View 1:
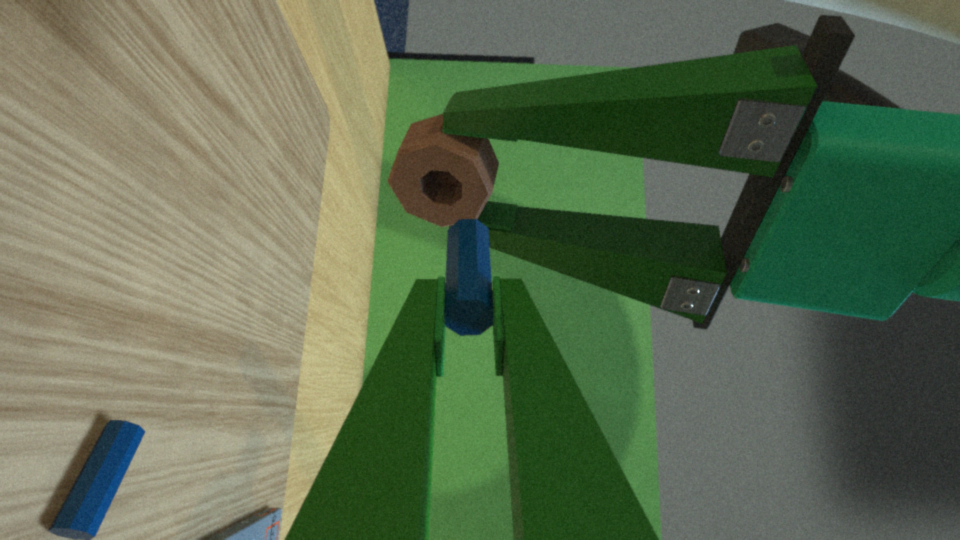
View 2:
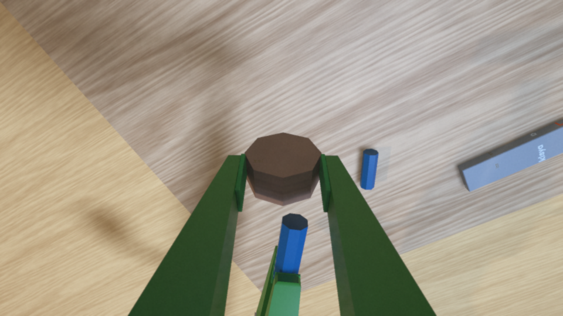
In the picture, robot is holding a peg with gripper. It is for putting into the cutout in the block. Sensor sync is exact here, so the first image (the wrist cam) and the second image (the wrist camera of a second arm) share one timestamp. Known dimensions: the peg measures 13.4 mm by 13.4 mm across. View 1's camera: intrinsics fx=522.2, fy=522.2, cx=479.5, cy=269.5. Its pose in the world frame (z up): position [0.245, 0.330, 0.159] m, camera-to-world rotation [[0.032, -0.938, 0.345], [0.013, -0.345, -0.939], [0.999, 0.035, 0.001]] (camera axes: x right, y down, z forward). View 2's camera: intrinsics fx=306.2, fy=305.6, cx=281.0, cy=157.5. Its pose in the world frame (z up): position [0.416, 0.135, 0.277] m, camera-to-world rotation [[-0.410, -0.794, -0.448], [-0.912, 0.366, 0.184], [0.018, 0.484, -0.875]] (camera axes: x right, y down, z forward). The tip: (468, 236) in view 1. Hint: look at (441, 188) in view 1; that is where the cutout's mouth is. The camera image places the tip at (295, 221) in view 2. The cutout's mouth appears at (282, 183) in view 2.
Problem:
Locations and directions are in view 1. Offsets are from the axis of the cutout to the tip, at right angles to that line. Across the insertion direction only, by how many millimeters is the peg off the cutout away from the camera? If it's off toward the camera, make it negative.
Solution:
+3.1 mm
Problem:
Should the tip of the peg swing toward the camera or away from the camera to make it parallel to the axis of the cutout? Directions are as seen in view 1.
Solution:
toward
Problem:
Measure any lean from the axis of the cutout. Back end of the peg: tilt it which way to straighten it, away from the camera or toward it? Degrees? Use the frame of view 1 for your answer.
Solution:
Away from the camera, 10°
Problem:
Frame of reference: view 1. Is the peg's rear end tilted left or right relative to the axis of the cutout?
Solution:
right
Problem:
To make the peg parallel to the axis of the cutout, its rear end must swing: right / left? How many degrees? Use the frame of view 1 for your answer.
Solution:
8 degrees left
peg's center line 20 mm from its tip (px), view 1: (468, 273)
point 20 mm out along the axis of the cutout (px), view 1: (428, 225)
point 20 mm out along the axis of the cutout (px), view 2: (282, 209)
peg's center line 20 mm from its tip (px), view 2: (289, 250)
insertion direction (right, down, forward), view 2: [0.00, -0.80, -0.60]
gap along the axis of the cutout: 15.7 mm
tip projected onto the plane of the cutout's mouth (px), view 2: (295, 199)
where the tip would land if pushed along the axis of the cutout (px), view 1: (476, 206)
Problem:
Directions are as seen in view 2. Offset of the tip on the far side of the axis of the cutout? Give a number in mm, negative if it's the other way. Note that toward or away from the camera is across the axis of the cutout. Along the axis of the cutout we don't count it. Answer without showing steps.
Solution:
-12.1
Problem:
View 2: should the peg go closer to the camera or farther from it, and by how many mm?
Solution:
farther from the camera, 12.1 mm
